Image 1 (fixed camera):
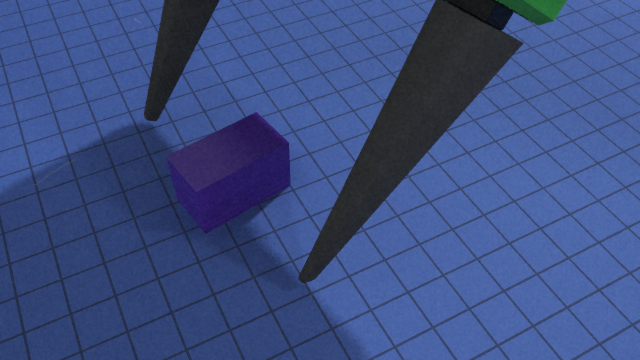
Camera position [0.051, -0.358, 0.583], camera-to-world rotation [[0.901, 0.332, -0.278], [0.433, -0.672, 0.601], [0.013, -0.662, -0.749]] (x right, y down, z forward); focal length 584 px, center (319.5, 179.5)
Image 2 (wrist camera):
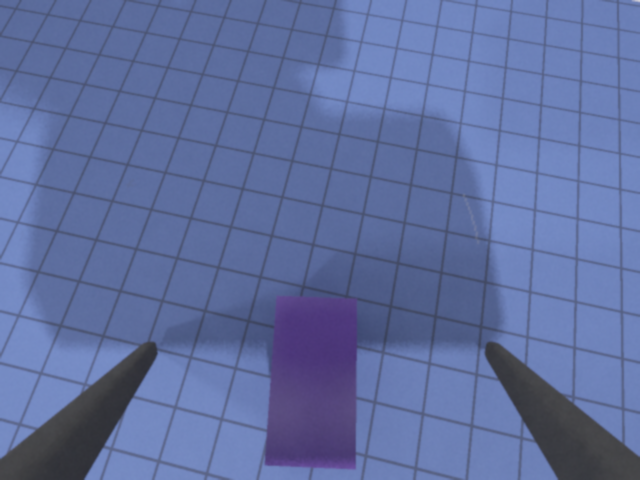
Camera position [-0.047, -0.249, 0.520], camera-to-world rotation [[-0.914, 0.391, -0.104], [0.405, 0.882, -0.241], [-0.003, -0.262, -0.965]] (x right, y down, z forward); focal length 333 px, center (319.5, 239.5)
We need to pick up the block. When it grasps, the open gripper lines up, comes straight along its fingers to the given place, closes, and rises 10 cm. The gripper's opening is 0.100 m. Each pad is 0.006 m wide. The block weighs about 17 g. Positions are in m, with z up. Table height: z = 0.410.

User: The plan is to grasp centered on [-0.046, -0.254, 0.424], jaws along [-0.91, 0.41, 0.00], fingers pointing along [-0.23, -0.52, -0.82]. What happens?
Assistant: It's held firmly, and lifts cleanly.
